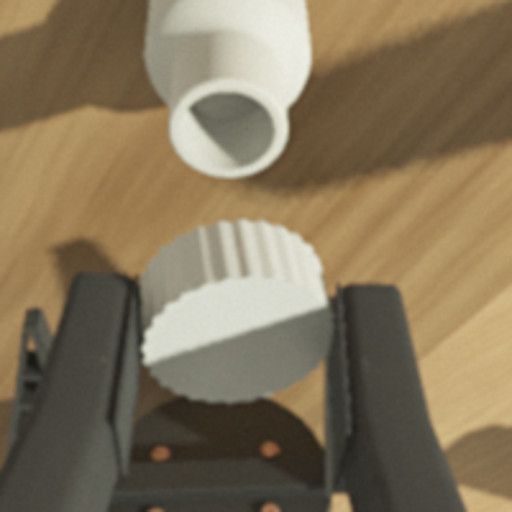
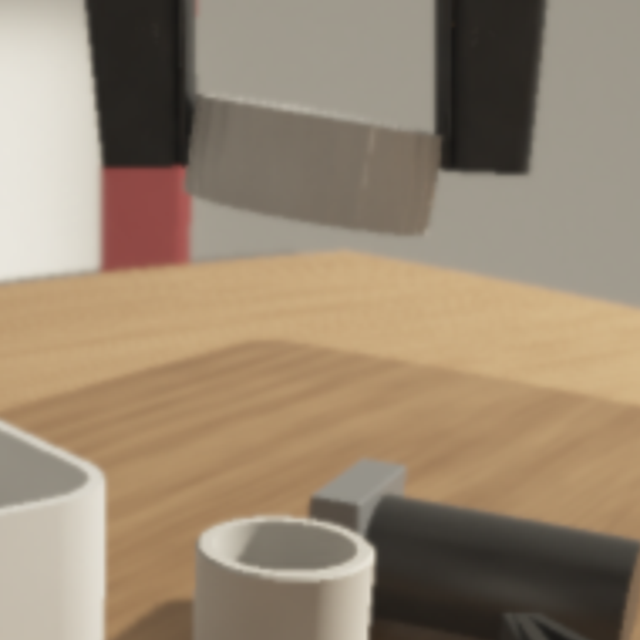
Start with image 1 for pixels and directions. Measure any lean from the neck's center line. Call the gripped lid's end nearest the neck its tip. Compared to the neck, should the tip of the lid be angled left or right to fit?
Right.
